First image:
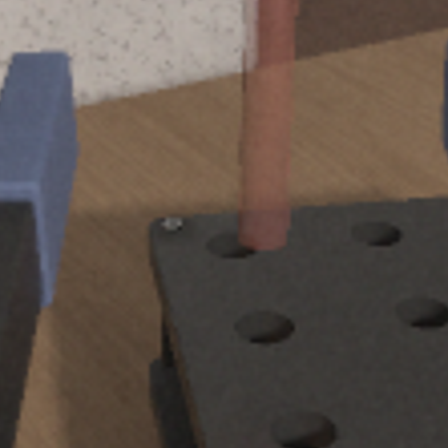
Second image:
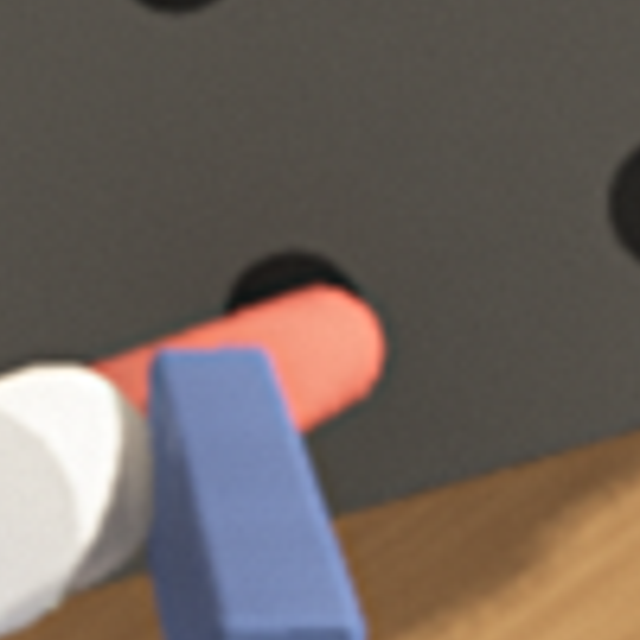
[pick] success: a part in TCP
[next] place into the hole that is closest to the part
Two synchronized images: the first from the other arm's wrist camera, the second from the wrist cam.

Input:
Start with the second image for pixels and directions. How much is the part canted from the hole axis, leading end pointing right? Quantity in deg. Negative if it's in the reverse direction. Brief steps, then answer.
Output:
Leading end at (321, 348)
50 mm back along its center line: (160, 426)
If it were straight, that would be at (313, 418)
The difference has a component of 153.3 px left
At about 16.99 px/mm, that's 153.3 / 16.99 = 9.0 mm
Its rear end leans asin(9.0 / 50) = 10° that way, so its leading end points right
Answer: 10
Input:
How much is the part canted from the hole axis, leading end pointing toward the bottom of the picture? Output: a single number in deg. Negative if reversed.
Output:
-1
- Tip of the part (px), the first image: (262, 242)
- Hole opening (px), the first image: (264, 327)
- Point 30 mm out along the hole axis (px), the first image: (268, 193)
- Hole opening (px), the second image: (292, 320)
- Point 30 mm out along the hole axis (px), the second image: (284, 349)
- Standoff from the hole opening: 20.7 mm
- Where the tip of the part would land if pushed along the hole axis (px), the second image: (323, 328)
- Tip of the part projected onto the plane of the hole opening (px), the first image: (259, 334)
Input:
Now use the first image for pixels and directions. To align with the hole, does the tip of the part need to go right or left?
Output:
Right
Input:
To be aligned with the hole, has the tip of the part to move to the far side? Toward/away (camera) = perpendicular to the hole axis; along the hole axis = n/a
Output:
Yes
